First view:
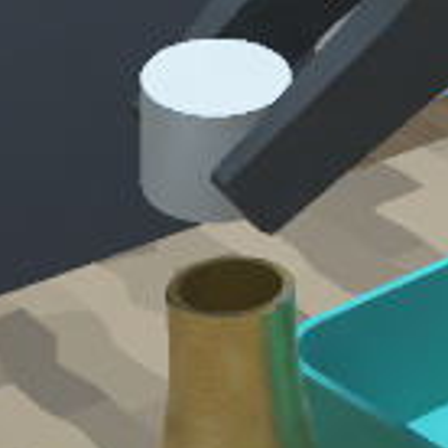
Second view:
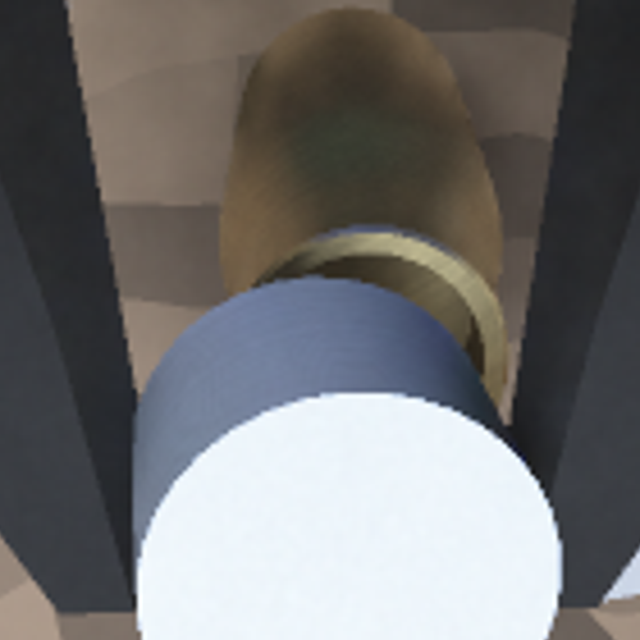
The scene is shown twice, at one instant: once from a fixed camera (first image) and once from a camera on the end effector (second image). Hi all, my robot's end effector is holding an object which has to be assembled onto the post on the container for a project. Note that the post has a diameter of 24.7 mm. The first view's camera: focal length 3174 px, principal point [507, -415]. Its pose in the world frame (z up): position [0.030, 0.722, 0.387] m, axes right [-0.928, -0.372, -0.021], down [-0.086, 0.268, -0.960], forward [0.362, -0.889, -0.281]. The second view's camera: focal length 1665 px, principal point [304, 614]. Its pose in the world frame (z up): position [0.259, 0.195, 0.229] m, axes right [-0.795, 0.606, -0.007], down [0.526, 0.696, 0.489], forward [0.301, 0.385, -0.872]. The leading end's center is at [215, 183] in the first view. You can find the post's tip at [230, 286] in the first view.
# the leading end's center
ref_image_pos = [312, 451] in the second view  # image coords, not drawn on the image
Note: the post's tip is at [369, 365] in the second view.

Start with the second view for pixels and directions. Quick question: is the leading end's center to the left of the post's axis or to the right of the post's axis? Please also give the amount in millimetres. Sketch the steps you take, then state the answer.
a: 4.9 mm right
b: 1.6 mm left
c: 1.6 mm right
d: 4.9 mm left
Leading end at [312, 451], post at [369, 365]
Gap along the axis ≈ 19.3 mm
Pushed straight on, it lands at [312, 362]
Its miss has a component of 56.3 px to the left
Scale that way ≈ 11.41 px/mm
Offset = 56.3 / 11.41 = 4.9 mm
Answer: d
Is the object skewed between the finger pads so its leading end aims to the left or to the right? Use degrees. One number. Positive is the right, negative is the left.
-6
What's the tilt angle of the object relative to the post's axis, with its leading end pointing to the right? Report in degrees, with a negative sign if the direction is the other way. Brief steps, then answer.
Leading end at [312, 451]
20 mm back along its center line: [344, 570]
If it were straight, that would be at [311, 571]
The difference has a component of 33.3 px to the right
At about 14.91 px/mm, that's 33.3 / 14.91 = 2.2 mm
Its back end leans asin(2.2 / 20) = 6° that way, so its leading end points to the left
Answer: -6
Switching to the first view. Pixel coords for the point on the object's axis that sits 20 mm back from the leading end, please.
[216, 91]
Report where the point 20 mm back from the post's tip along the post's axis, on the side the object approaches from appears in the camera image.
[225, 190]
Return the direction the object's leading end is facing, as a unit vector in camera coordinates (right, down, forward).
[-0.04, 0.93, 0.37]
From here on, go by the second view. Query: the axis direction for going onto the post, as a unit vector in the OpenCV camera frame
[0.01, -0.49, 0.87]
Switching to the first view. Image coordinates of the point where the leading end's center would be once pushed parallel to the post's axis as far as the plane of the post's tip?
[220, 275]
